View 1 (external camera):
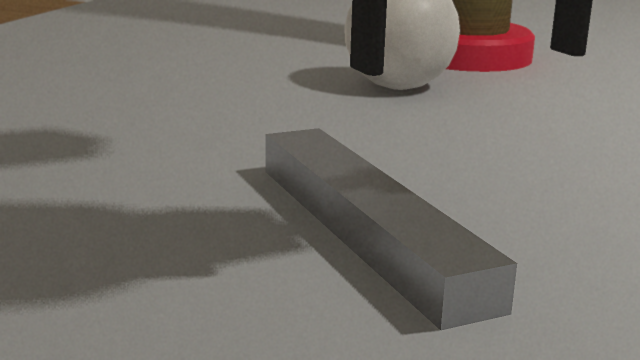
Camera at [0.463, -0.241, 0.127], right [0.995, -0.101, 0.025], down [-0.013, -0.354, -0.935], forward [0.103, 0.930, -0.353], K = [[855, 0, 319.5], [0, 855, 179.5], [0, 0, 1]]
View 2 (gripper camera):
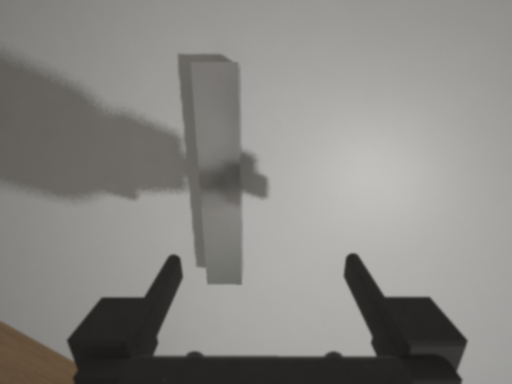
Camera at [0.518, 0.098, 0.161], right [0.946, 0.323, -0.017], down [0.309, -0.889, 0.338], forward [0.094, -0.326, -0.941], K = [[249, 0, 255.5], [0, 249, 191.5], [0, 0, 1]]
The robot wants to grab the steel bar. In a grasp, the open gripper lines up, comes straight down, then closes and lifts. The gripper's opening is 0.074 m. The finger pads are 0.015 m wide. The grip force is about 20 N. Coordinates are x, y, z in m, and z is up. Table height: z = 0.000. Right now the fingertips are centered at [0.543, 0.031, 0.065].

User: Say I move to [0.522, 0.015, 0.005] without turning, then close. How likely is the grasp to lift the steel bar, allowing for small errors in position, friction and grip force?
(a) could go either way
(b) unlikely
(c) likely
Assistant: c
